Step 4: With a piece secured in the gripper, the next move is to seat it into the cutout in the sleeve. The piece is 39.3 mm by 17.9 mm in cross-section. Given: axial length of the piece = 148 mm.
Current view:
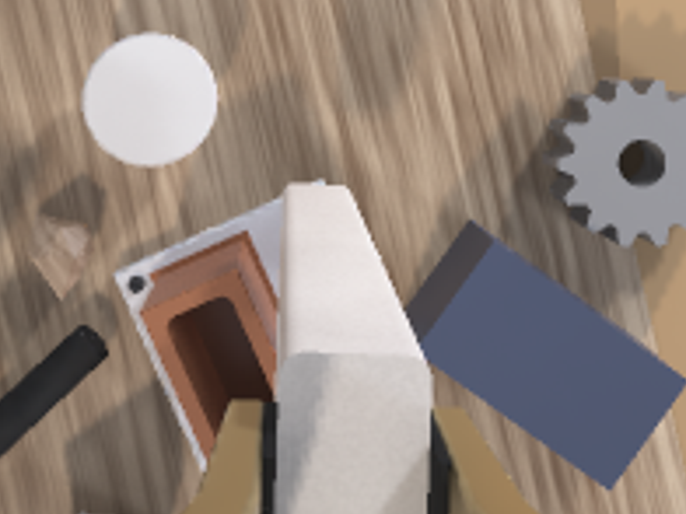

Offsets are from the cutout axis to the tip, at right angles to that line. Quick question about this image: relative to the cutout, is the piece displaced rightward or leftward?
It's displaced rightward.
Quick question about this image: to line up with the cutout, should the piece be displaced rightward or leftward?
It should be displaced leftward.
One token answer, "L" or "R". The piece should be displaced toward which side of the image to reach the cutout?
L
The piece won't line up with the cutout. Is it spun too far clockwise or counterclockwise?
It's spun 26° too far clockwise.
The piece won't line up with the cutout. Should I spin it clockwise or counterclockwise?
Spin it 26° counterclockwise.
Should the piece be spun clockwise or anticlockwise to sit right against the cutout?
anticlockwise
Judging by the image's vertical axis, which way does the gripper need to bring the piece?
Down
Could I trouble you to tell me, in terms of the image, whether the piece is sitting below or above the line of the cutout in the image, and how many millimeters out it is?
Above, 31 mm
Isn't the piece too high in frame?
Yes
